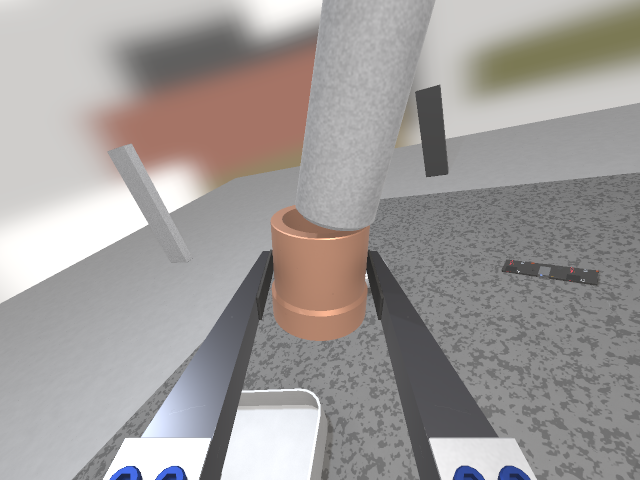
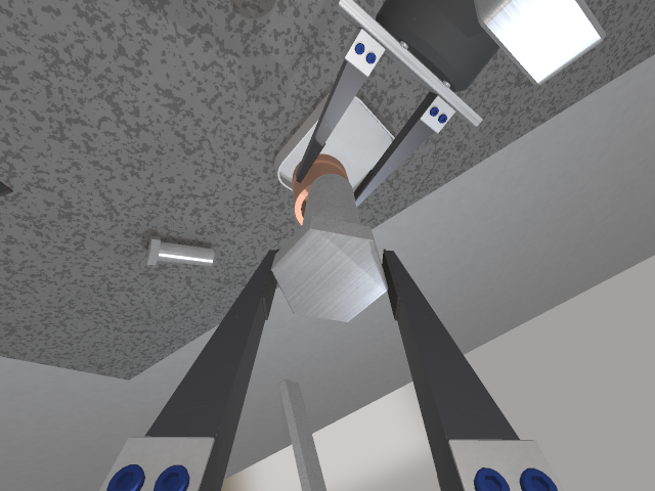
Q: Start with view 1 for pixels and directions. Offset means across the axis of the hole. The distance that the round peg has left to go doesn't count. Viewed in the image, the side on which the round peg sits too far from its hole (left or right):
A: Right
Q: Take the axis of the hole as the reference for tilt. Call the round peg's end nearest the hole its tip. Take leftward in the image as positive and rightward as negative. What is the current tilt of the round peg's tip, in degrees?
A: 9°
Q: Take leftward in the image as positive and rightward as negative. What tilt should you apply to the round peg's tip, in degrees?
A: -9°
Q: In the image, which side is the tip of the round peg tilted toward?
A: Left
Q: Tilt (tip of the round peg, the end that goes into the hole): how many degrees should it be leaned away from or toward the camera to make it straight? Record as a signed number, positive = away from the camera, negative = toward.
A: -3°
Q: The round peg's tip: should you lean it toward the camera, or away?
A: toward
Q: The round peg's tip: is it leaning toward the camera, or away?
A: away
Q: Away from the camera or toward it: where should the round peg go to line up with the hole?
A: Away from it
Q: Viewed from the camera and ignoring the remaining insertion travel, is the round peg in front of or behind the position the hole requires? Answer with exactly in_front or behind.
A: in_front
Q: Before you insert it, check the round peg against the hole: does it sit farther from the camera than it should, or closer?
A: Closer
